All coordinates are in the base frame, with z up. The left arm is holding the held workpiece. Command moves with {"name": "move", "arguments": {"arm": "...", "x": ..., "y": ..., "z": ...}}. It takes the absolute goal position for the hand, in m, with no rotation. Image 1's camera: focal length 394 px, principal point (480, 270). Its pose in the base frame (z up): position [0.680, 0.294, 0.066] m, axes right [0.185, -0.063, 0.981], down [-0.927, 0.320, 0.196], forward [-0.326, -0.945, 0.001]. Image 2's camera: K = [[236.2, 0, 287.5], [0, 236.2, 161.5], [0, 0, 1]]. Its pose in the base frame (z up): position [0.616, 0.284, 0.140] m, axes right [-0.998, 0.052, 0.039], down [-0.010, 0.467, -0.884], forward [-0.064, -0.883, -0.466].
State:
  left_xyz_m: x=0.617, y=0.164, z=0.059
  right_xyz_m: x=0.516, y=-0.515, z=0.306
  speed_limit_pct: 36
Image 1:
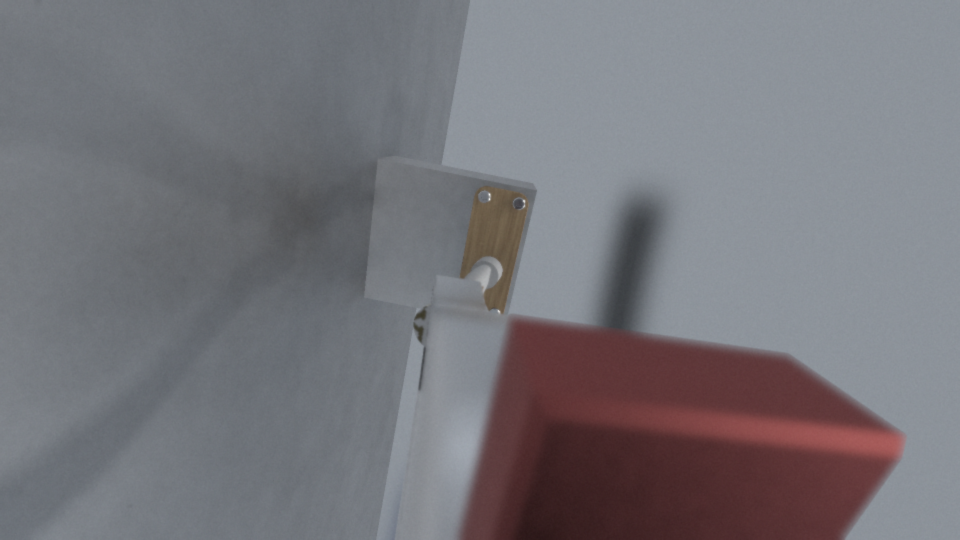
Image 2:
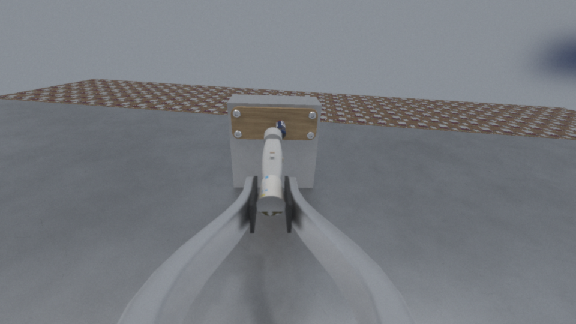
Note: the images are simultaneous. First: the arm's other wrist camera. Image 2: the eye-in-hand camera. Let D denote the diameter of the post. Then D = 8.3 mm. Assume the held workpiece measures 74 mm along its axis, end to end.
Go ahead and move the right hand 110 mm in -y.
{"name": "move", "arguments": {"arm": "right", "x": 0.516, "y": -0.625, "z": 0.306}}

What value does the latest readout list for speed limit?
36%
